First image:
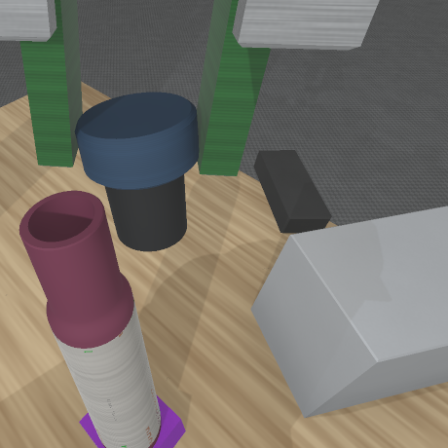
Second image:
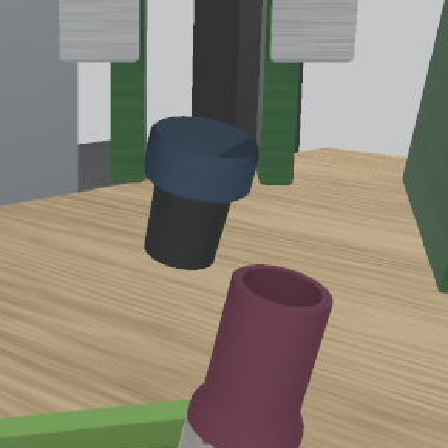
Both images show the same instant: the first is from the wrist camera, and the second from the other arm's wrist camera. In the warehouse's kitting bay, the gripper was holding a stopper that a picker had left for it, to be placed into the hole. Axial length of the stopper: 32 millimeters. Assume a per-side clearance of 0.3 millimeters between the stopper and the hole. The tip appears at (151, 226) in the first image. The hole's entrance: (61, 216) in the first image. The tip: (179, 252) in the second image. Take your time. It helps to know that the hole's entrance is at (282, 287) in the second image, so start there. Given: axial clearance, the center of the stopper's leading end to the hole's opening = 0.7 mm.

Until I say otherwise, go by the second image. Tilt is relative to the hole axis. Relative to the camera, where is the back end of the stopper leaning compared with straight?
Toward the camera

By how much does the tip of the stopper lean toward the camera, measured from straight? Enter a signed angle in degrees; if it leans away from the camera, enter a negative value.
-3.3°

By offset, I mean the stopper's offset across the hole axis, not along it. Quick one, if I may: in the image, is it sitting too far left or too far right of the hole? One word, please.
left

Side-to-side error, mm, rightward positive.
-26.7 mm

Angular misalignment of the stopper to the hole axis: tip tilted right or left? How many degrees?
left, 0.4 degrees

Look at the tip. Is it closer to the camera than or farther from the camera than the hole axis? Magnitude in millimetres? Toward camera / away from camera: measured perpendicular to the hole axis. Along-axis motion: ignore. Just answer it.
farther, 3.9 mm

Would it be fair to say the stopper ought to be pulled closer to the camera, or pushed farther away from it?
pulled
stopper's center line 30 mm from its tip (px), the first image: (134, 120)
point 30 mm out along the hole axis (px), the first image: (31, 125)
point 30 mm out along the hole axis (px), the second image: (313, 174)
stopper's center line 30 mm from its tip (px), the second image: (204, 143)
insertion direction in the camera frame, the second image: [-0.15, 0.90, 0.41]
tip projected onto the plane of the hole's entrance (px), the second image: (178, 254)
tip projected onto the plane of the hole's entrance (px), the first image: (151, 228)
